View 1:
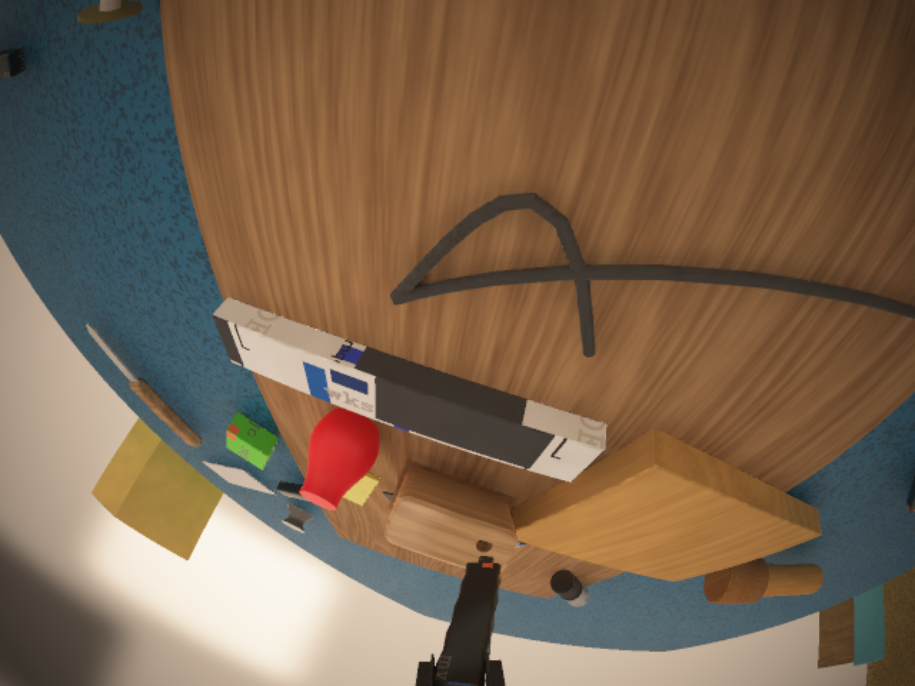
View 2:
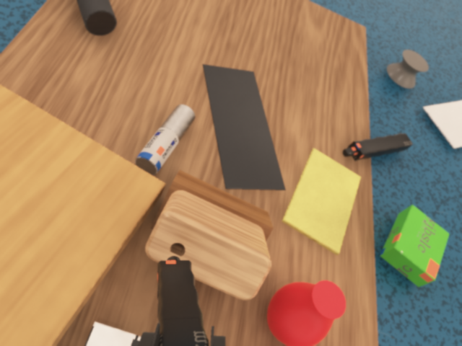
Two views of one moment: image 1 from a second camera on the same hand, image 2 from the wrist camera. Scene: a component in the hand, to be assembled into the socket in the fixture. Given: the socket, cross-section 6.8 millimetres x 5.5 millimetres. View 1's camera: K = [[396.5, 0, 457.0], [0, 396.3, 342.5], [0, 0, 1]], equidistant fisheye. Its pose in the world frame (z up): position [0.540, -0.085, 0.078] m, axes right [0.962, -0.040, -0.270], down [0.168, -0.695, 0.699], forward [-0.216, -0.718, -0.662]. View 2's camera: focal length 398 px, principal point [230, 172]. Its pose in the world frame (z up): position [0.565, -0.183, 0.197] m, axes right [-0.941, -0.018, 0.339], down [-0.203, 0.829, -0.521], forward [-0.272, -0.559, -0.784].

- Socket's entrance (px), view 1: [484, 545]
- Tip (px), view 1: [486, 559]
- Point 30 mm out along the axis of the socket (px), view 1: [489, 585]
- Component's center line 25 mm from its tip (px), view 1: [478, 598]
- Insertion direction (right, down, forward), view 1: [0.00, 0.00, 1.00]
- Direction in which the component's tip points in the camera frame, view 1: [0.17, -0.04, 0.98]
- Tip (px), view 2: [173, 262]
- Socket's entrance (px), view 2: [177, 250]
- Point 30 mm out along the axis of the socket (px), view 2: [167, 282]
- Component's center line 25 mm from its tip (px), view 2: [176, 291]
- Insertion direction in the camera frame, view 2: [-0.01, -0.21, 0.98]
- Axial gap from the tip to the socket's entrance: 12.2 mm
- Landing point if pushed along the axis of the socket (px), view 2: [177, 250]
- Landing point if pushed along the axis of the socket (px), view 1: [484, 545]

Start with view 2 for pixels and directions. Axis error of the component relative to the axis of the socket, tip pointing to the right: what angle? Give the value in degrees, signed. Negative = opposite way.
-9

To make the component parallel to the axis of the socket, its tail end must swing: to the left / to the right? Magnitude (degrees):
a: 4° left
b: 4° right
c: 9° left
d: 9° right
c

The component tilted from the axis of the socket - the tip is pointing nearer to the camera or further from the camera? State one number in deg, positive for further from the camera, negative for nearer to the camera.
5

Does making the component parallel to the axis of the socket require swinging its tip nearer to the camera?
Yes

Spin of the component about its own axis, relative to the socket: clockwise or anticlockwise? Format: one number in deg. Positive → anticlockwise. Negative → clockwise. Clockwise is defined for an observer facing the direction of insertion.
23

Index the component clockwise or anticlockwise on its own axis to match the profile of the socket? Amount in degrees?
23° clockwise

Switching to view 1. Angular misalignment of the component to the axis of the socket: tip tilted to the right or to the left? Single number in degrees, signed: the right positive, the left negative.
10

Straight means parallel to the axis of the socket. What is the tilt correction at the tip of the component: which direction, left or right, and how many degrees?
Left, 10°
